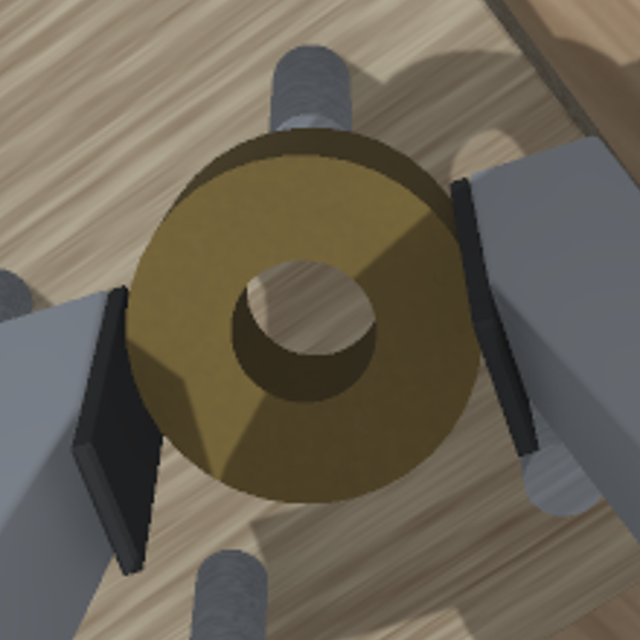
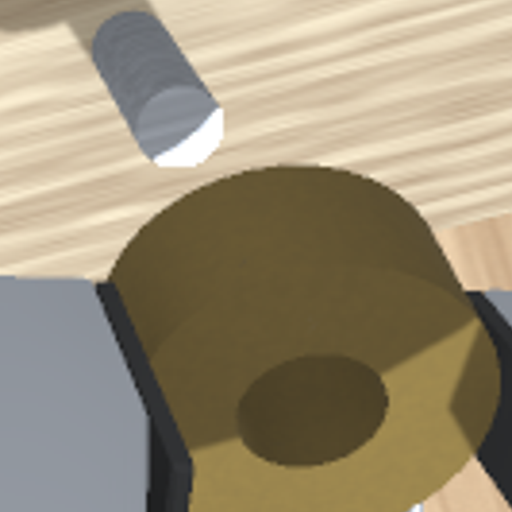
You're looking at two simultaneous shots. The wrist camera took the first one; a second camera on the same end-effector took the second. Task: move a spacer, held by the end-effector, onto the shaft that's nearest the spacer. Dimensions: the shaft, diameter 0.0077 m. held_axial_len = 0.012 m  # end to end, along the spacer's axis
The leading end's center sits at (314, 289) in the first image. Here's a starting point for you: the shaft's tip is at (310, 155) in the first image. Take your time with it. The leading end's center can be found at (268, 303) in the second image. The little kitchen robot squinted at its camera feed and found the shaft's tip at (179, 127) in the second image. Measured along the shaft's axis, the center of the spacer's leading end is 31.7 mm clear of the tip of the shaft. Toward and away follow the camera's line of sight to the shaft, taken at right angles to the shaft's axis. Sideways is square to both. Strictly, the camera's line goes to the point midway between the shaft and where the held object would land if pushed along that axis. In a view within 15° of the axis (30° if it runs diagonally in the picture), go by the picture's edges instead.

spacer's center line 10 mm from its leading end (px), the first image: (305, 324)
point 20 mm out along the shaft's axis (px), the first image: (309, 242)
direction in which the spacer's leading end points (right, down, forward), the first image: [0.06, -0.12, 0.99]
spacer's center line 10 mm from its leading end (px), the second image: (304, 394)
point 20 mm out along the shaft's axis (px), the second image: (238, 223)
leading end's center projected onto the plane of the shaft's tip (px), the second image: (169, 136)
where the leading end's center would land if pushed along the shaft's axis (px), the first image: (315, 143)

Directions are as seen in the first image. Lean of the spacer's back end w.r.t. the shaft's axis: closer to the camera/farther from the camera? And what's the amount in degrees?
closer, 10°

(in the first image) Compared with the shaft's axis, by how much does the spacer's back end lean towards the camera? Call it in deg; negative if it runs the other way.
10

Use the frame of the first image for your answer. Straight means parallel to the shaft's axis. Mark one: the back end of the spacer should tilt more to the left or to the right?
right

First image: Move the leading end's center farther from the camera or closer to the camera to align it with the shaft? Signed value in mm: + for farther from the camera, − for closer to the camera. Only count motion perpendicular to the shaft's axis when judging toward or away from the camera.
1.1
